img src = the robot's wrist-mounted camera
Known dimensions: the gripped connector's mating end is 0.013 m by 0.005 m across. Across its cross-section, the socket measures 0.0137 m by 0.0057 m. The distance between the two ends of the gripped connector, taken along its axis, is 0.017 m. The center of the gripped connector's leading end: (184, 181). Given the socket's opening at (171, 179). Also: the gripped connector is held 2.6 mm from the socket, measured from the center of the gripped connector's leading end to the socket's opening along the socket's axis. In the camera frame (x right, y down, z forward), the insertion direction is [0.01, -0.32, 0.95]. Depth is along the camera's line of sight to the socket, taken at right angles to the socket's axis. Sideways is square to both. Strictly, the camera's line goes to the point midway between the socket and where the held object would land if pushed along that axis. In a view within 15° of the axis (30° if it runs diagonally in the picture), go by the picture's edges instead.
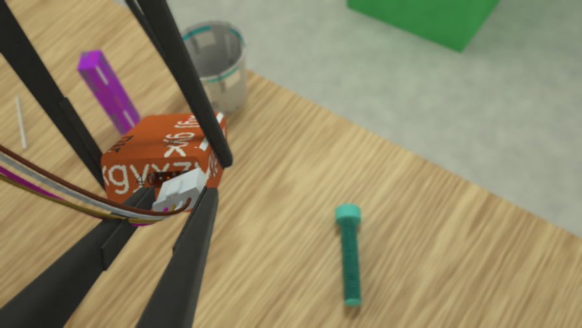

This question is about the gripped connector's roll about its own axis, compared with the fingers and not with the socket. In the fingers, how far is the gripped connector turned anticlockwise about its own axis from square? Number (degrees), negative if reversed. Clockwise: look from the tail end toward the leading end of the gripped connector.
23

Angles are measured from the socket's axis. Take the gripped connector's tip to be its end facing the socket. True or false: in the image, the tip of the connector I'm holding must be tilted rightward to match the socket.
True

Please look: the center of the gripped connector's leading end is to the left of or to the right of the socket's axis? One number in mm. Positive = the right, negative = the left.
4

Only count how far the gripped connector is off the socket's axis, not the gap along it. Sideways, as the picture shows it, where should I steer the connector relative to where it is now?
Further left

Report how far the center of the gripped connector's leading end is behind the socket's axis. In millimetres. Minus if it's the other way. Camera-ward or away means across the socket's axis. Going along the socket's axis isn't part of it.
-3

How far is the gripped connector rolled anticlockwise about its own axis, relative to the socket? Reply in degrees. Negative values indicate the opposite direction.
20

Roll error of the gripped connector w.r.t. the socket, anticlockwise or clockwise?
Anticlockwise

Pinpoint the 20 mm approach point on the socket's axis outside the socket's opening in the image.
(155, 204)

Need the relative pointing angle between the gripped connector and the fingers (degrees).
7

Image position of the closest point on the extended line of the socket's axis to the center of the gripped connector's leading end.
(169, 182)

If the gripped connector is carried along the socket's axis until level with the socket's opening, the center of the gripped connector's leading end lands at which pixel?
(186, 178)
